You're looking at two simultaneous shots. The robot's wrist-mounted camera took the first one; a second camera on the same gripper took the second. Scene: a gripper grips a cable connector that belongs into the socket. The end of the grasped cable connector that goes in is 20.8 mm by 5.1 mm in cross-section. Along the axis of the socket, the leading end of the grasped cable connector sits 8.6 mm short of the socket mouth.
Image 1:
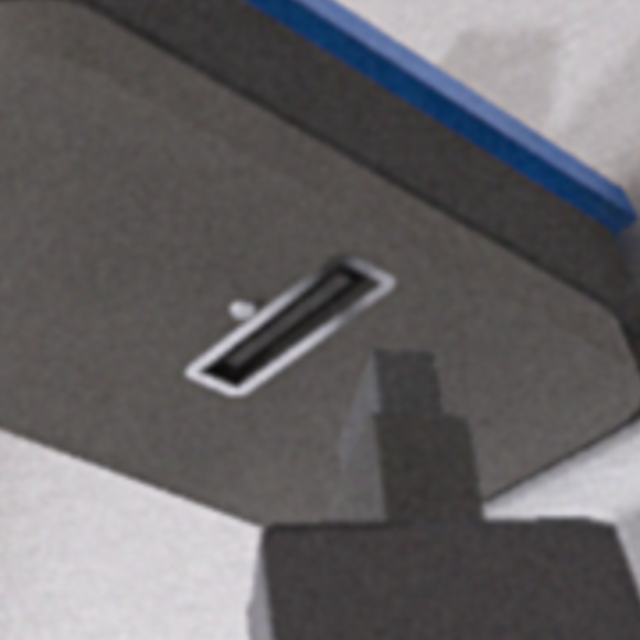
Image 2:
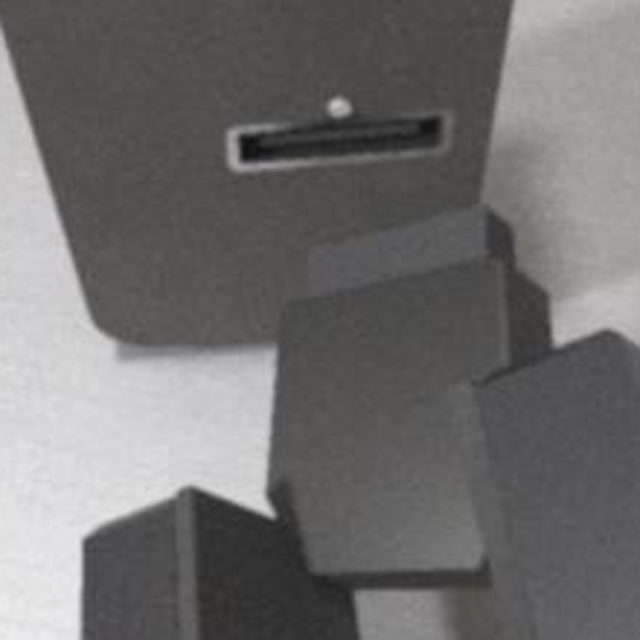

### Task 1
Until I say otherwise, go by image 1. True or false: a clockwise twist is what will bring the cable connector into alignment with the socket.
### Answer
True

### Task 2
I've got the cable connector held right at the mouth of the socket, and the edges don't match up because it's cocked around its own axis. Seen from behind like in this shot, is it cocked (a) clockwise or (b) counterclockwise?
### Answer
b

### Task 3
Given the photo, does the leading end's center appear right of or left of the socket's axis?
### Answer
Right

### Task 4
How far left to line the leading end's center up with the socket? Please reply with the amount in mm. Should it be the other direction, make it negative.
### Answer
+7.6

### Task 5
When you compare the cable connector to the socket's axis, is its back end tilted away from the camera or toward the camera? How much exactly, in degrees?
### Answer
Away, 10 degrees

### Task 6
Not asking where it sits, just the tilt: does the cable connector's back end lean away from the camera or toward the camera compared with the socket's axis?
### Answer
Away

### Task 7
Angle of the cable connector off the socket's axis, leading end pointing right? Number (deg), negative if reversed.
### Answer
+5
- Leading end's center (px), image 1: (382,397)
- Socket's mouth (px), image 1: (286,329)
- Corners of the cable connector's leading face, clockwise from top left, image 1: (372,347), (434,348), (391,439), (338,437)
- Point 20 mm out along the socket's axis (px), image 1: (317,520)
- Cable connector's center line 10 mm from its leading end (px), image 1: (395,507)
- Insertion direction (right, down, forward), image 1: [-0.01, -0.68, 0.74]
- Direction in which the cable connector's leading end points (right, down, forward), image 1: [0.04, -0.81, 0.59]
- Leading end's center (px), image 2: (406,237)
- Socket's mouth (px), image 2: (339,140)
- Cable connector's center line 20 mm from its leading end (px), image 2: (406,444)
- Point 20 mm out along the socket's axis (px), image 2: (373,319)
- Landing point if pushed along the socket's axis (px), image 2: (389,167)
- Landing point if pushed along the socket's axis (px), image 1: (365,321)

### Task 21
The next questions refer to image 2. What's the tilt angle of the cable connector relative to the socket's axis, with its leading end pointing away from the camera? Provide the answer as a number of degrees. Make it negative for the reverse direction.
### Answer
-3

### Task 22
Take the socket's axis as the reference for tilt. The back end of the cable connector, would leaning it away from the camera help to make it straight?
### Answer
No
